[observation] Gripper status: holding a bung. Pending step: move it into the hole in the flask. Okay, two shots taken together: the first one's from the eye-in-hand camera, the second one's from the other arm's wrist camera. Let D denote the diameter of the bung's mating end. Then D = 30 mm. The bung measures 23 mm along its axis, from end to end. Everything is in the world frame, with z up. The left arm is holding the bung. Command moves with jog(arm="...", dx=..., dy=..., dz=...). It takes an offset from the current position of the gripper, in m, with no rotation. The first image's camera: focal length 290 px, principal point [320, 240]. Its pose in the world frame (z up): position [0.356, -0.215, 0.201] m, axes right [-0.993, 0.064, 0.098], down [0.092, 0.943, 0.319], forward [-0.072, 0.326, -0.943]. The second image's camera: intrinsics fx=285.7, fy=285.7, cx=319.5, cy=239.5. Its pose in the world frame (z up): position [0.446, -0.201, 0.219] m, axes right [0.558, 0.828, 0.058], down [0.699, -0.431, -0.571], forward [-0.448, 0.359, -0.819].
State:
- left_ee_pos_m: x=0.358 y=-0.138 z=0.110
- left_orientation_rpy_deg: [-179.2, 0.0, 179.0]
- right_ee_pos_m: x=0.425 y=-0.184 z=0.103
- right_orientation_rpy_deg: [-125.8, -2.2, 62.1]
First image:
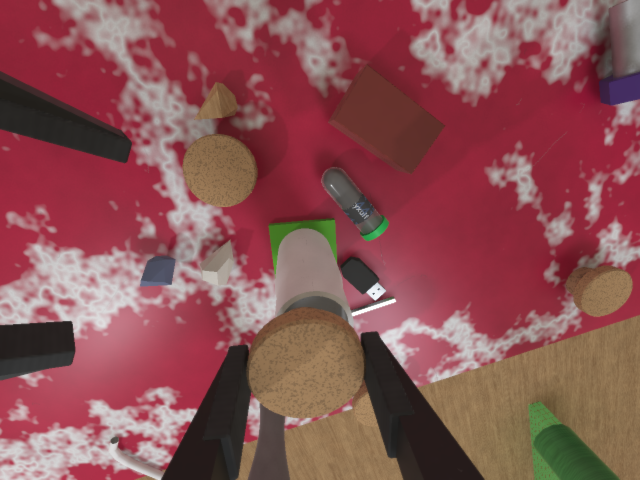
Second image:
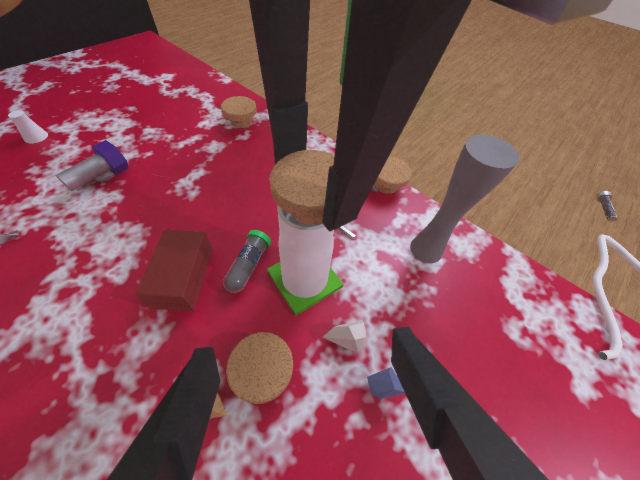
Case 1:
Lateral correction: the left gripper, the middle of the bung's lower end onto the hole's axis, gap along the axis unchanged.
jog(arm="left", dx=-0.004, dy=0.000, dz=0.000)
